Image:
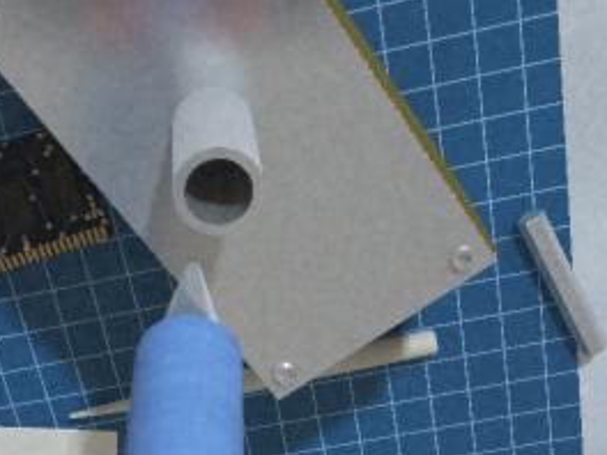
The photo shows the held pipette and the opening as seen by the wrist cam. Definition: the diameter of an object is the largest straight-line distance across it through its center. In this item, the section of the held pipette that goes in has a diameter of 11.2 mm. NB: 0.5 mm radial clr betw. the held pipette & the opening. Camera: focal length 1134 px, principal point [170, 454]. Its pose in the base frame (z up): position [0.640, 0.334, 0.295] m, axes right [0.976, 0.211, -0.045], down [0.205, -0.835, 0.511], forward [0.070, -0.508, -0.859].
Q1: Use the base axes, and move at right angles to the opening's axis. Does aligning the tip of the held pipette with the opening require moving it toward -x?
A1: No
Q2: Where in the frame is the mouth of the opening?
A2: [218, 192]
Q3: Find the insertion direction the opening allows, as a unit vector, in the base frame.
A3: [-0.06, 0.05, -1.00]
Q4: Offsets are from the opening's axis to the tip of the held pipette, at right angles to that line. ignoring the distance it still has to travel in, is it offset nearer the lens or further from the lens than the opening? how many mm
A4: further from the lens, 3 mm
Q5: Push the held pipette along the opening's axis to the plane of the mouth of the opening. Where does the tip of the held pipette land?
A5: [190, 208]
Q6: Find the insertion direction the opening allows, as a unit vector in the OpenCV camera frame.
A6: [0.00, -0.56, 0.83]
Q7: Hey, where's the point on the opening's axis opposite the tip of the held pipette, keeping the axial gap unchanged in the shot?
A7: [224, 250]
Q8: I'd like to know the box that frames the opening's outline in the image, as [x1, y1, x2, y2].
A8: [184, 158, 253, 224]
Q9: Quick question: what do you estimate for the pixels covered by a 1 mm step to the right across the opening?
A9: 5.7
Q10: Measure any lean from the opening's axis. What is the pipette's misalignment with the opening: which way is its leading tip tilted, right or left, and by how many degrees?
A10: Right, 3 degrees
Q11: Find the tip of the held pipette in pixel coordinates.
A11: [193, 268]
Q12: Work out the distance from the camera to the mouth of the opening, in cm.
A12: 20.5 cm
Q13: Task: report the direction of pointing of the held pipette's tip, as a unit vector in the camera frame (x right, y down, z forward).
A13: [0.04, -0.63, 0.78]
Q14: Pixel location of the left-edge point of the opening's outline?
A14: [184, 194]
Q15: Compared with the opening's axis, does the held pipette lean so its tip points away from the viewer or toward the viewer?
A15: Toward
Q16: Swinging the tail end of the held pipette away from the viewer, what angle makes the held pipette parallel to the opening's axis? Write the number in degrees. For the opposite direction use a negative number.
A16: -5
